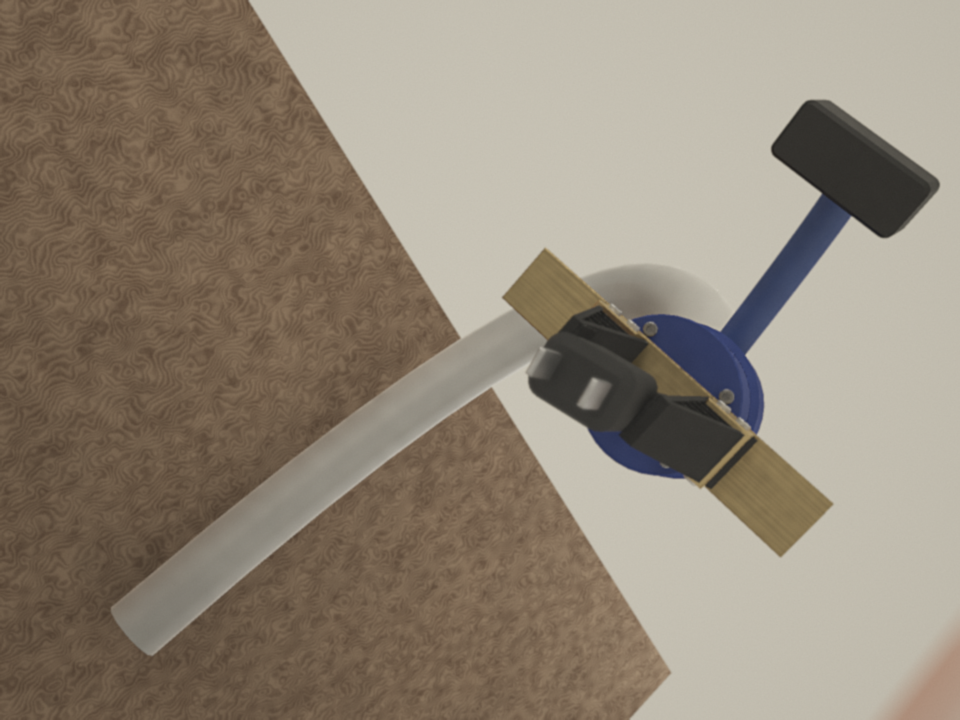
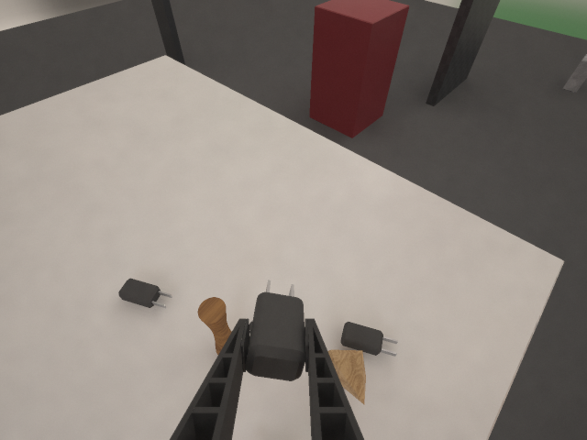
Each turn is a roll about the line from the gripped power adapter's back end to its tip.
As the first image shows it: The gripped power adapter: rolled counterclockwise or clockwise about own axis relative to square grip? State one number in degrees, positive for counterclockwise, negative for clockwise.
+12

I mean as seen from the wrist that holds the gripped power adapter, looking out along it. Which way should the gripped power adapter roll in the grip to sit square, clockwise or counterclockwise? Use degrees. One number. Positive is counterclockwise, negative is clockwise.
+12

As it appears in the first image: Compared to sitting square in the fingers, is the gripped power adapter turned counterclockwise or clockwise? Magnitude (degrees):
Counterclockwise, 12 degrees

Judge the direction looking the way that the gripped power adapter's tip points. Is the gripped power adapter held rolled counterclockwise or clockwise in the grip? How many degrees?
Clockwise, 12 degrees
